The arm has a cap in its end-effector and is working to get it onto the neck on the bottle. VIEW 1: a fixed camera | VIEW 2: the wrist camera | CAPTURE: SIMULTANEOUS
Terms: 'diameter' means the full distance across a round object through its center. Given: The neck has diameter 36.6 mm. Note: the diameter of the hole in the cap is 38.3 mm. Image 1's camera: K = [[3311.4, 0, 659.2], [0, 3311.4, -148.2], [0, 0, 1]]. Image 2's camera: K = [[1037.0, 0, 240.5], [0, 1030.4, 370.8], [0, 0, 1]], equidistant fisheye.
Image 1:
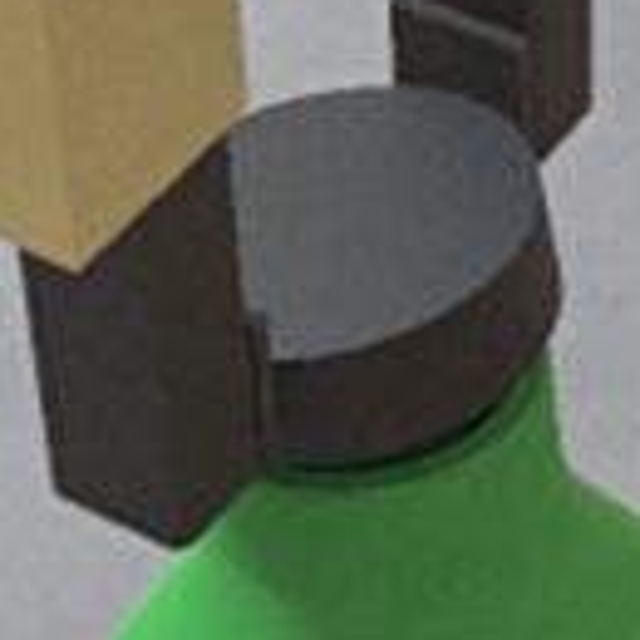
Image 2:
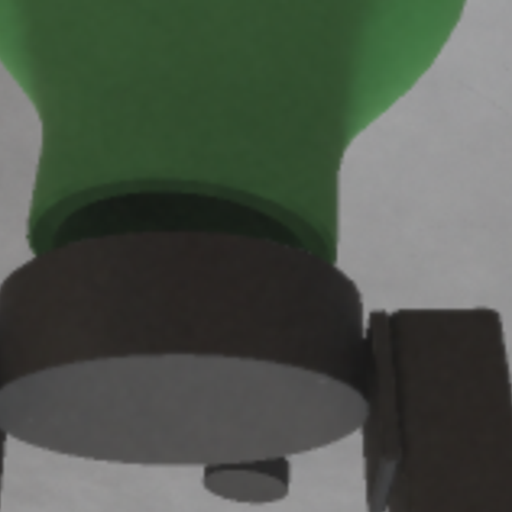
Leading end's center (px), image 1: (351, 321)
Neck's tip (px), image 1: (366, 375)
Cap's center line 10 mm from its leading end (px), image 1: (330, 240)
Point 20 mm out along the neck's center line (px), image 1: (341, 207)
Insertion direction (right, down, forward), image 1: [0.08, 0.88, 0.47]
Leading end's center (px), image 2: (178, 311)
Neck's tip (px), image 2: (180, 258)
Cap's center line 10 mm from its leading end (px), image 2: (178, 394)
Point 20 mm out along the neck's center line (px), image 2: (164, 419)
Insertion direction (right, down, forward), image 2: [0.06, -0.93, 0.37]
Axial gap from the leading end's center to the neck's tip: 7 mm
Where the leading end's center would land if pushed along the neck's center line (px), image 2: (183, 260)
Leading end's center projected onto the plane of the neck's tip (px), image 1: (359, 376)
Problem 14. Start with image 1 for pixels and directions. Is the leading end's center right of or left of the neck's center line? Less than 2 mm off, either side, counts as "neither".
neither
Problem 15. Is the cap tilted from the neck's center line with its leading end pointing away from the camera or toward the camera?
Away
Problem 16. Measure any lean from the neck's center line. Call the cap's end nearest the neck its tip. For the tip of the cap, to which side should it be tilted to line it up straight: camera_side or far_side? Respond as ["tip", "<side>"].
["tip", "camera_side"]
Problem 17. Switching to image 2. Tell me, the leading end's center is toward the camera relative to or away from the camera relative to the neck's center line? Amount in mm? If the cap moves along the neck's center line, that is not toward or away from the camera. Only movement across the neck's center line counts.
1 mm away
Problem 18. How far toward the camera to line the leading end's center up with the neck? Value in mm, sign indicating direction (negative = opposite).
1
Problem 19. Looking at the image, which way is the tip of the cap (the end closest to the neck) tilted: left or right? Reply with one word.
left
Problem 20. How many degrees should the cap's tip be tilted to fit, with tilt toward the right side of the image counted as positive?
5°
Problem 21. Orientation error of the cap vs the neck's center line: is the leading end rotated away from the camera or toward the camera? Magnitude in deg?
2° toward
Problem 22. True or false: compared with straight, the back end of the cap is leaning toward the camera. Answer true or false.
false
